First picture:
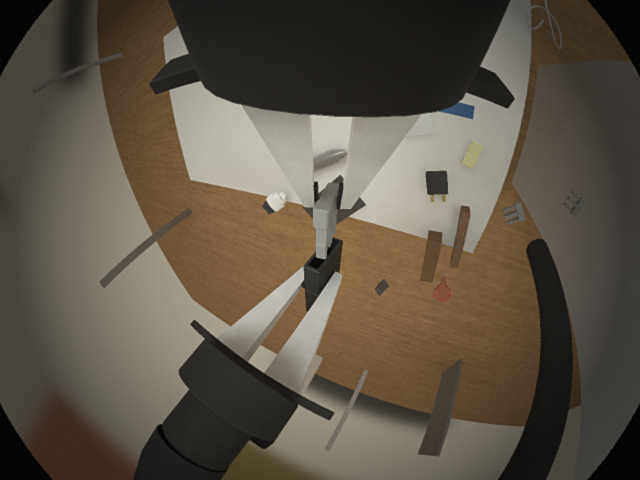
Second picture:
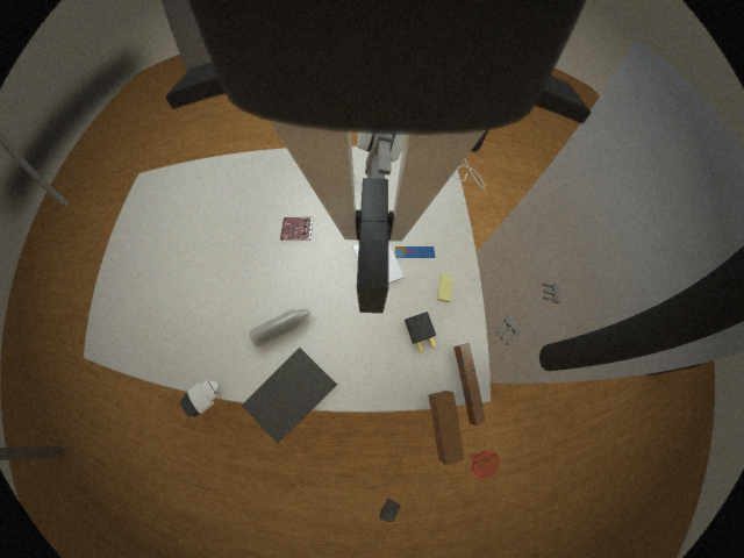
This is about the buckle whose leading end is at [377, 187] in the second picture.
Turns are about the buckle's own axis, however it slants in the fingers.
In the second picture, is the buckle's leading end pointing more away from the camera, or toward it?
toward
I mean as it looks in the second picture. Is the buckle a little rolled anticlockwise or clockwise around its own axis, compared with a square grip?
anticlockwise
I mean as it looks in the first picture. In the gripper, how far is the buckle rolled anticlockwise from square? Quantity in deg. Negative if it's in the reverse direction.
-13
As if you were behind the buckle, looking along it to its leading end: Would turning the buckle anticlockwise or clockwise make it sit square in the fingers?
anticlockwise
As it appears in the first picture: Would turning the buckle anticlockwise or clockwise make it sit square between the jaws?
anticlockwise
